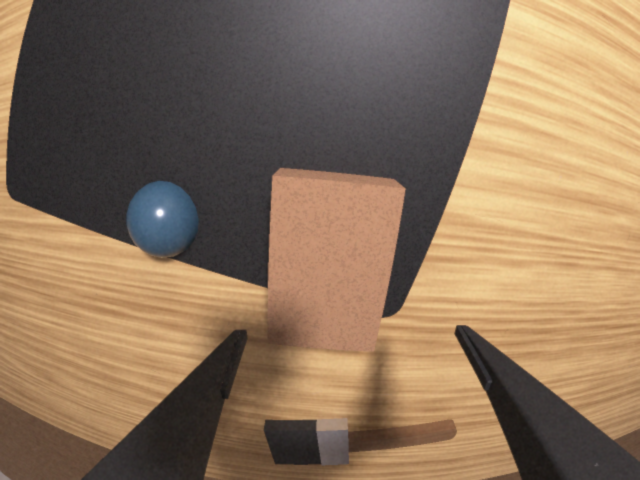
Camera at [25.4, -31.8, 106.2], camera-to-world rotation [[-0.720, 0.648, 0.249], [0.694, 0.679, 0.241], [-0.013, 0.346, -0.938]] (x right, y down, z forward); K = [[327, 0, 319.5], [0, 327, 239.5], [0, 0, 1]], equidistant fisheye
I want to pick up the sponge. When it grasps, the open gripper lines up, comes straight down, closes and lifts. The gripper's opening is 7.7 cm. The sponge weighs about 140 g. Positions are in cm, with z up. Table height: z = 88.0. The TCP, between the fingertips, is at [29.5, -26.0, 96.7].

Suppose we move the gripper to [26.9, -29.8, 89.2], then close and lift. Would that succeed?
No

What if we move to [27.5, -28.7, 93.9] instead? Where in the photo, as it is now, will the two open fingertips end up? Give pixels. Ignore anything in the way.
[244, 220] and [434, 219]

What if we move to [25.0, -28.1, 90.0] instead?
[305, 173] and [452, 175]
